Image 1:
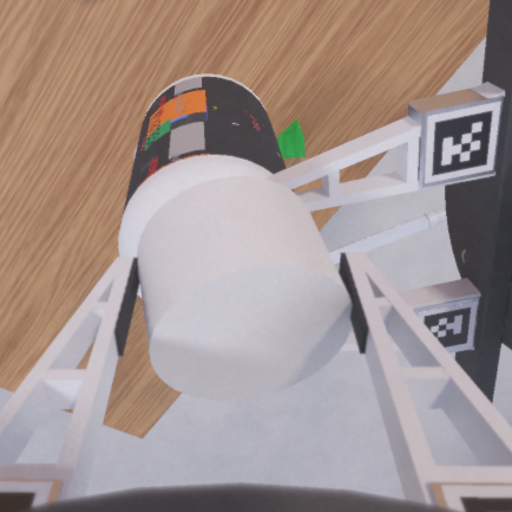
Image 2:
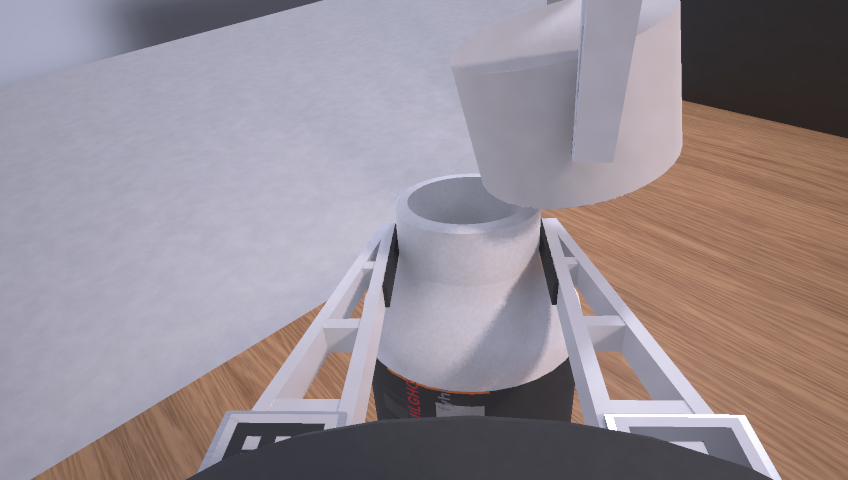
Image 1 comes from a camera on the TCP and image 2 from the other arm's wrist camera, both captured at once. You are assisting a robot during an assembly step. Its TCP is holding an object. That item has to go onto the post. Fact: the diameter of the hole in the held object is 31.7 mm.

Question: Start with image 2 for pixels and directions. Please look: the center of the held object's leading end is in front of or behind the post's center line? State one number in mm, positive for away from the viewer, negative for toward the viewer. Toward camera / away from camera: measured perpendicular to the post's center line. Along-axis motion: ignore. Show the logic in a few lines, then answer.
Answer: Image 2: leading end at (574, 156), post at (466, 198)
Image 1: leading end at (225, 250), post at (215, 306)
Let g be the gap along the axis, d the offset away from image 2's camera, and s the offset to the right in image 2
s ≈ 20.6 mm
In image 2 it looks 7.1 mm out along the axis: 0.92 g + 0.39 d - 0.04 s = 7.1
In image 1 it looks 2.7 mm across the axis (right is positive): -1.0 d = 2.7
Solving: g = 9.8 mm, d = -2.7 mm
So: -2.7

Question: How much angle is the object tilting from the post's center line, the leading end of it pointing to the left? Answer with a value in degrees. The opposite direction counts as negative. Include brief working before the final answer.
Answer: Leading end at (574, 156)
20 mm back along its center line: (558, 48)
If it were straight, that would be at (584, 40)
The difference has a component of 26.8 px to the left
At about 6.29 px/mm, that's 26.8 / 6.29 = 4.3 mm
Its back end leans asin(4.3 / 20) = 12° that way, so its leading end points to the right
So: -12

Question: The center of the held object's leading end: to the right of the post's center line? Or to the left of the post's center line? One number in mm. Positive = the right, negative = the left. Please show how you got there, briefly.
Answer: Leading end at (574, 156), post at (466, 198)
Gap along the axis ≈ 9.8 mm
Pushed straight on, it lands at (570, 204)
Its miss has a component of 104.0 px to the right
Scale that way ≈ 5.04 px/mm
Offset = 104.0 / 5.04 = 20.6 mm
So: 20.6

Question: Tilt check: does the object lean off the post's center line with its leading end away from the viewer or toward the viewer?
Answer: Away
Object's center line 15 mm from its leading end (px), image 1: (242, 305)
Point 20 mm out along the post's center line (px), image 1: (218, 364)
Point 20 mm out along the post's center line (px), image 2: (464, 100)
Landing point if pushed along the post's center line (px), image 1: (223, 227)

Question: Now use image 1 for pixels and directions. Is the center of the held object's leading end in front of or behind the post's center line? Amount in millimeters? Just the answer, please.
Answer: 20.6 mm in front

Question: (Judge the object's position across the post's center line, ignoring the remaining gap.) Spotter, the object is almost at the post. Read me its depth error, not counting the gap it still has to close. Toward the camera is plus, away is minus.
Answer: +20.6 mm
